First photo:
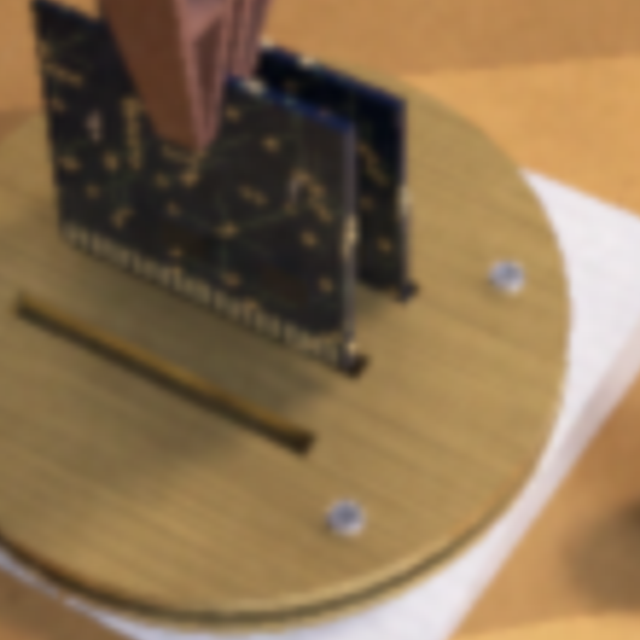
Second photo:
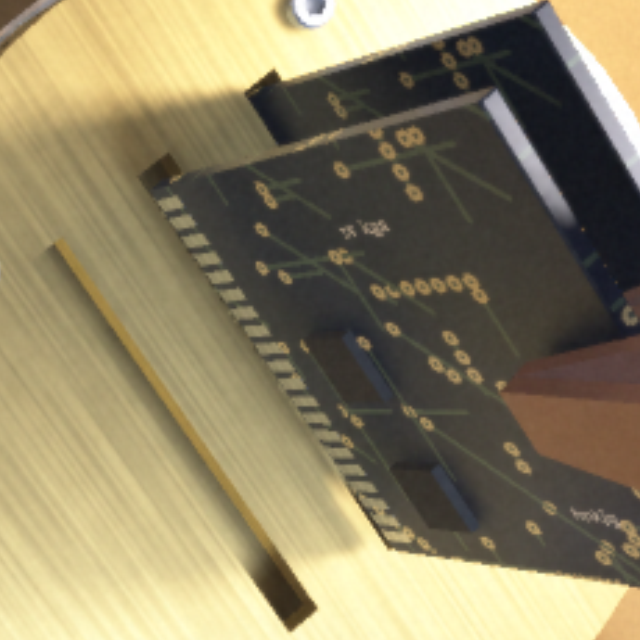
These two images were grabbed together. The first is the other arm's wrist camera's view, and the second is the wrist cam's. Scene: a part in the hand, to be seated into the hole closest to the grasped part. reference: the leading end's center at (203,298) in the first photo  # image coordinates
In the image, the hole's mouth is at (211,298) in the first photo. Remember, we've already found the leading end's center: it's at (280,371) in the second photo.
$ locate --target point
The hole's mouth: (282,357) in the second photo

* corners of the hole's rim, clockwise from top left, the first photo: (75,220), (372,359), (356,381), (59,240)
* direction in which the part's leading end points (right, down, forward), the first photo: [0.08, 0.63, 0.77]

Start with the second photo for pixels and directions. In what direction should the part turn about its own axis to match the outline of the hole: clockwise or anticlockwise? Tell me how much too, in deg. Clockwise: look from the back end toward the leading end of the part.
0°
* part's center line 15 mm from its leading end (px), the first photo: (198,222)
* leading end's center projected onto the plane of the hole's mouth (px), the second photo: (268,370)
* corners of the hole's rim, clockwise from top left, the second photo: (137,176), (168,151), (418,527), (388,551)
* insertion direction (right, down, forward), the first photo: [0.12, 0.59, 0.80]

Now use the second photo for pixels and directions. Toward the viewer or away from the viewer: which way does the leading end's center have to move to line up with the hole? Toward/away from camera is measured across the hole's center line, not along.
away

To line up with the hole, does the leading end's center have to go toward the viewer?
no
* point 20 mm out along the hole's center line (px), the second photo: (407,361)

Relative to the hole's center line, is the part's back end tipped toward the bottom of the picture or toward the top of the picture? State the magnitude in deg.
2° up

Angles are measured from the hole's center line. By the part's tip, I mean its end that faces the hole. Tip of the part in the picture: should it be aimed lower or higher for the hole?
higher
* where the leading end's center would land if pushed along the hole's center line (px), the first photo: (205,309)
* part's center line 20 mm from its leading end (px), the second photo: (420,366)
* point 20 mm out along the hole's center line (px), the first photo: (199,203)

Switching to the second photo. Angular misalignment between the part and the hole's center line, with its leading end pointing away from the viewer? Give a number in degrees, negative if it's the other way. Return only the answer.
-3

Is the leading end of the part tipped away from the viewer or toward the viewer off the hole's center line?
toward
